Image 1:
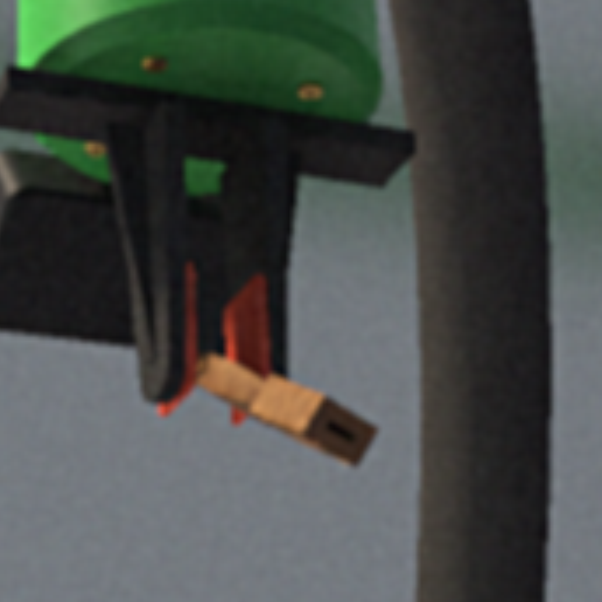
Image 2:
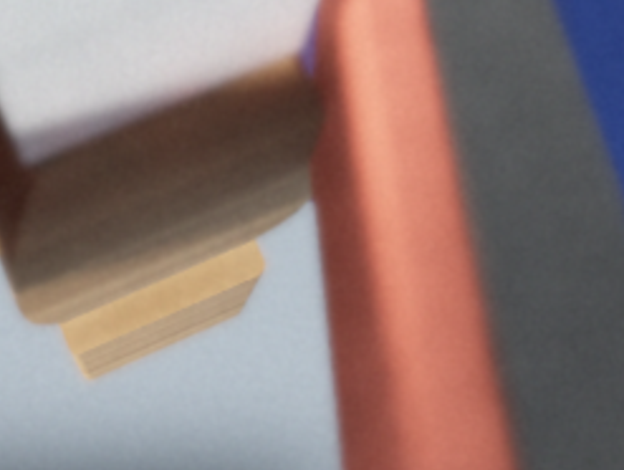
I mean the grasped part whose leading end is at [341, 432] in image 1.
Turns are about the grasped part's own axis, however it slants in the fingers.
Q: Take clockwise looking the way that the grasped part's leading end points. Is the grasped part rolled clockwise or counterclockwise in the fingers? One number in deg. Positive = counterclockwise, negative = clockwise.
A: 23
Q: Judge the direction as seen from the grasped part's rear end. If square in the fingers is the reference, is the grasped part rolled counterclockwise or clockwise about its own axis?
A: counterclockwise
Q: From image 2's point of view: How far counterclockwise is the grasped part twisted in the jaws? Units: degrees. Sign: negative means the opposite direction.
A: 23
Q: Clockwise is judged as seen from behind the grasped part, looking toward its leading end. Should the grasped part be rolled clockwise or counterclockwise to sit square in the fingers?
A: clockwise
